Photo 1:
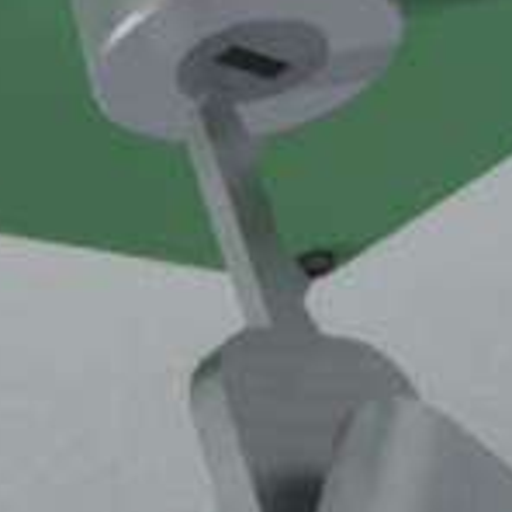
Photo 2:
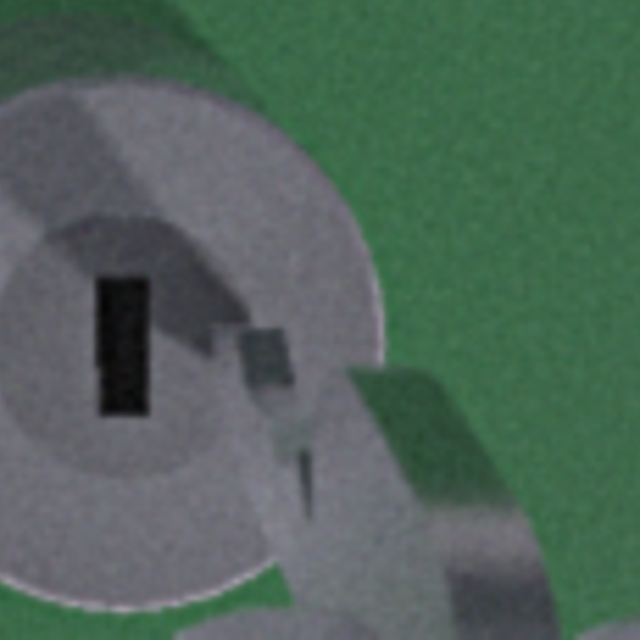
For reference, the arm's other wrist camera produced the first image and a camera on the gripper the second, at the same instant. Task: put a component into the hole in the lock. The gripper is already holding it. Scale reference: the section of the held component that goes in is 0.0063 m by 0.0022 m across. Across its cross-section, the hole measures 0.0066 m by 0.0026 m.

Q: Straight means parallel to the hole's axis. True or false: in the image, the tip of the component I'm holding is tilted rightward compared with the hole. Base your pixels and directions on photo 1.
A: False
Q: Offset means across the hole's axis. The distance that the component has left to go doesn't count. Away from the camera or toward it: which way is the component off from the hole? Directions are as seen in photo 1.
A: away
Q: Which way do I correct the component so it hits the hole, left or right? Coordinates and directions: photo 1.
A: right
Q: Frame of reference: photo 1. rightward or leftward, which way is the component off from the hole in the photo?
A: leftward
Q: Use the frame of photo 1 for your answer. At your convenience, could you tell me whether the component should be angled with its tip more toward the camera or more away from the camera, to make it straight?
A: Toward
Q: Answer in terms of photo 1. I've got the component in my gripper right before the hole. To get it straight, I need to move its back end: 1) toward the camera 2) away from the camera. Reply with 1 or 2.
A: 2
